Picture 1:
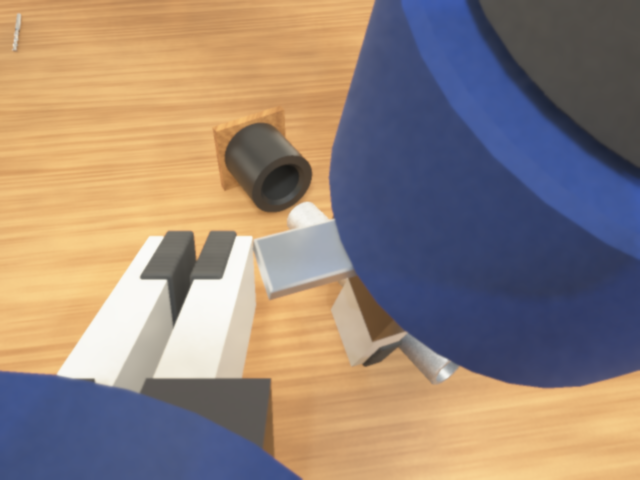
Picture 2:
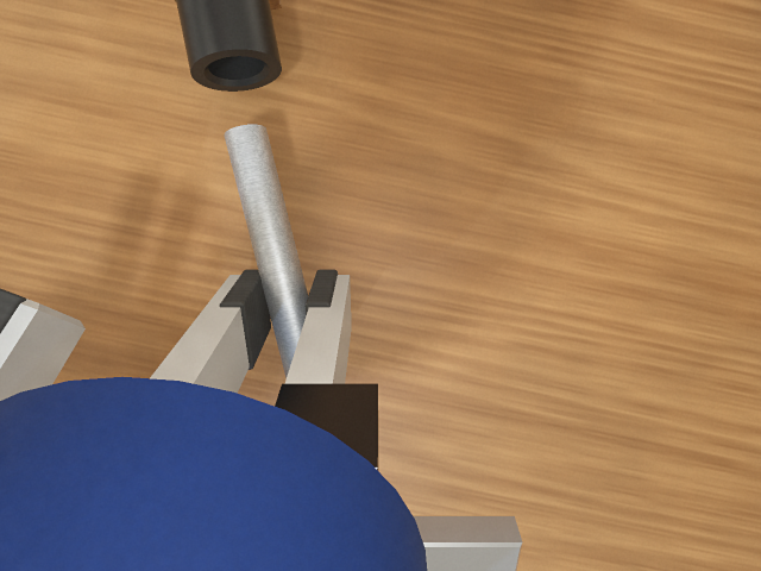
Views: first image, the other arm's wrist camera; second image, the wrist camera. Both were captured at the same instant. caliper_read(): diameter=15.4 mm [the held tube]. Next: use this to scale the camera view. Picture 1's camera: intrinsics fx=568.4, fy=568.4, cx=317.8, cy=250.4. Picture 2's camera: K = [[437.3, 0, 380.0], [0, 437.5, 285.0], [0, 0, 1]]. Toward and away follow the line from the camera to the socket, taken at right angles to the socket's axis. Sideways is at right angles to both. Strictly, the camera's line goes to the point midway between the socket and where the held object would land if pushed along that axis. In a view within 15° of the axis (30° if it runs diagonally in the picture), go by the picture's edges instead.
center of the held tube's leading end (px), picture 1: (301, 216)
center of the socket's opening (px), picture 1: (283, 184)
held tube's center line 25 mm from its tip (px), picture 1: (334, 250)
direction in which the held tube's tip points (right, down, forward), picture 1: [-0.56, -0.60, 0.57]
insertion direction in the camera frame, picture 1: [-0.52, -0.62, 0.59]
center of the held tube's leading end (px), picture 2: (245, 132)
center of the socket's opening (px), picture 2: (237, 72)
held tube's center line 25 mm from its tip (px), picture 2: (262, 199)
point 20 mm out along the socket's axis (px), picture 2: (248, 128)
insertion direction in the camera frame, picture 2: [-0.18, -0.98, -0.05]
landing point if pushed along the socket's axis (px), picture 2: (234, 76)
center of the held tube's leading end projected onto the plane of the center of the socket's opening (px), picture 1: (279, 190)

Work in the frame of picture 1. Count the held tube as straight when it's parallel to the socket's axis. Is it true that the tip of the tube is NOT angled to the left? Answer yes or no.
no

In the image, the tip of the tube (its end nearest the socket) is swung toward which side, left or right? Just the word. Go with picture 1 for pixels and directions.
left

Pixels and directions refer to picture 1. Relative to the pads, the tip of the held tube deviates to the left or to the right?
left

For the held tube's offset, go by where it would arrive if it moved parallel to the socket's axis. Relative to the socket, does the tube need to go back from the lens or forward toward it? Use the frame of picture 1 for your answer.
Forward toward the lens, 1.3 mm.

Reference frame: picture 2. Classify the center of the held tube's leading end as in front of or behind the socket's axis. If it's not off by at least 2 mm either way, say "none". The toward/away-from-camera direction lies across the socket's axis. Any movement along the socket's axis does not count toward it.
behind

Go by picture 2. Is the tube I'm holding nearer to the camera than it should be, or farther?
It's farther than it should be.
